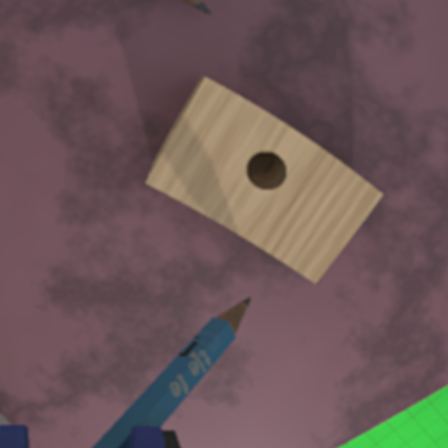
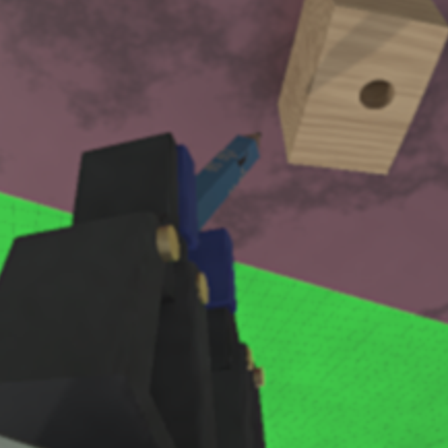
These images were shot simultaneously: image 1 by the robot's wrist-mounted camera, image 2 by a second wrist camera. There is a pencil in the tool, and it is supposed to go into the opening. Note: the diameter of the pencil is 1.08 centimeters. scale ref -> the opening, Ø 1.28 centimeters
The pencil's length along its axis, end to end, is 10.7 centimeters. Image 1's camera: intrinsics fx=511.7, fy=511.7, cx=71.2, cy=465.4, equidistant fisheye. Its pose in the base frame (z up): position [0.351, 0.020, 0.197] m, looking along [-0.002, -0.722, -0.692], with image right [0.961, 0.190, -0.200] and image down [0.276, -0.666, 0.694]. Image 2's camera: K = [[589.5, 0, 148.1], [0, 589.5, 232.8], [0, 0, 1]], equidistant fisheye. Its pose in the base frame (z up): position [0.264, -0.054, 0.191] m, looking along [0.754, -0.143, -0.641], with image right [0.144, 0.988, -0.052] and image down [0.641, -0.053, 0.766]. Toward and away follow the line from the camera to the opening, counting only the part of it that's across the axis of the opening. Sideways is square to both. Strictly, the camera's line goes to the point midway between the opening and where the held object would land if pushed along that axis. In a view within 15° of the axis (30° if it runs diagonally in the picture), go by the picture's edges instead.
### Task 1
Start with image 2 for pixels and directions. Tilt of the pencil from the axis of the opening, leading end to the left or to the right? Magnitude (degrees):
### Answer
11° right

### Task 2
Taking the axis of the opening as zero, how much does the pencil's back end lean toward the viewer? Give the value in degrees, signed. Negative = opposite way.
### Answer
29

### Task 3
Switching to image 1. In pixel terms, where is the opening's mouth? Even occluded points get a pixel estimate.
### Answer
[266, 170]

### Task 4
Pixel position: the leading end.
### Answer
[249, 298]

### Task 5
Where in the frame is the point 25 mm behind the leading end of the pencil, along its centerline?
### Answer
[214, 339]

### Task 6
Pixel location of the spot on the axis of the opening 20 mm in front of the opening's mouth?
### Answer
[276, 185]

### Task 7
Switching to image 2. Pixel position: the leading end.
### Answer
[259, 133]

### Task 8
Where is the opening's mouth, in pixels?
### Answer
[377, 94]

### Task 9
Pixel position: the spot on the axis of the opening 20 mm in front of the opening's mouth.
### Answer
[391, 133]

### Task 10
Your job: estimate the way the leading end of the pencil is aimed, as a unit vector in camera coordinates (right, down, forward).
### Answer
[0.40, -0.40, 0.82]

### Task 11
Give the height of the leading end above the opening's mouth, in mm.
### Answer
7.2

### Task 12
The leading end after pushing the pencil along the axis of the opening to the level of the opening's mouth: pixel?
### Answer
[257, 119]

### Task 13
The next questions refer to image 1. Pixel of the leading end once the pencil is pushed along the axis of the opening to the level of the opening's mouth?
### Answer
[247, 289]

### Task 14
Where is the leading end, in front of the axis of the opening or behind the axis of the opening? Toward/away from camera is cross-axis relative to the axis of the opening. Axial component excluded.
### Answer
behind
